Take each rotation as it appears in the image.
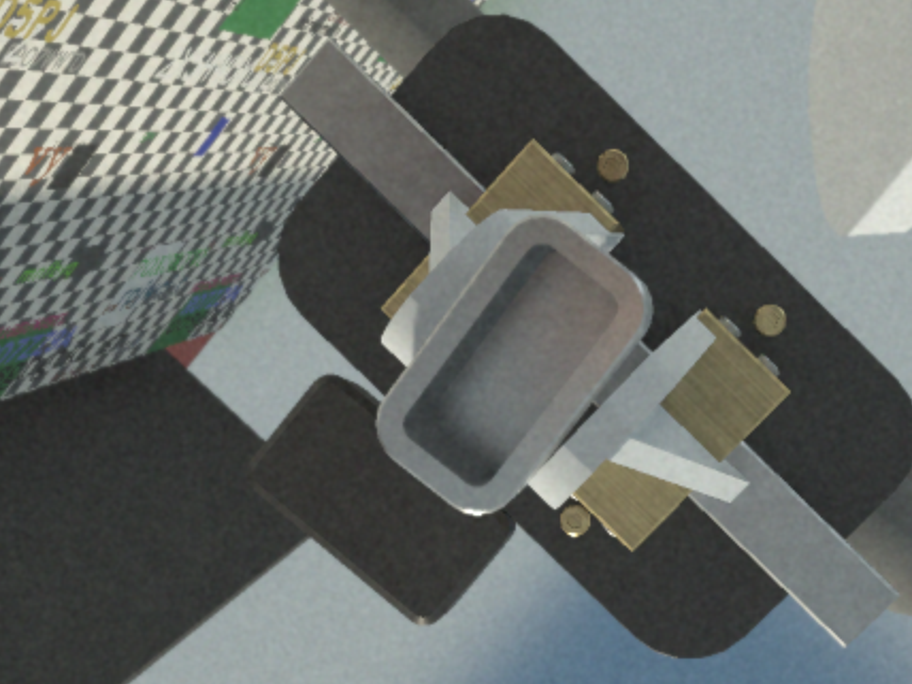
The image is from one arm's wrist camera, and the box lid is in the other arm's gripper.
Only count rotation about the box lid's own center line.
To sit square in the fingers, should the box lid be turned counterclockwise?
no
